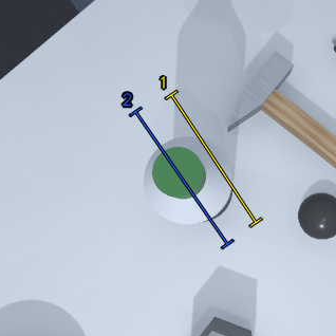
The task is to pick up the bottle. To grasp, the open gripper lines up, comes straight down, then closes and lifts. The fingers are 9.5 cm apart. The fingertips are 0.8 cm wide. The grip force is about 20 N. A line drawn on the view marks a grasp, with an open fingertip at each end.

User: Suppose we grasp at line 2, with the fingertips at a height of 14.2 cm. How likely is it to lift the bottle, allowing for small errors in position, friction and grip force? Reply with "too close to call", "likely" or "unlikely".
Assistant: likely
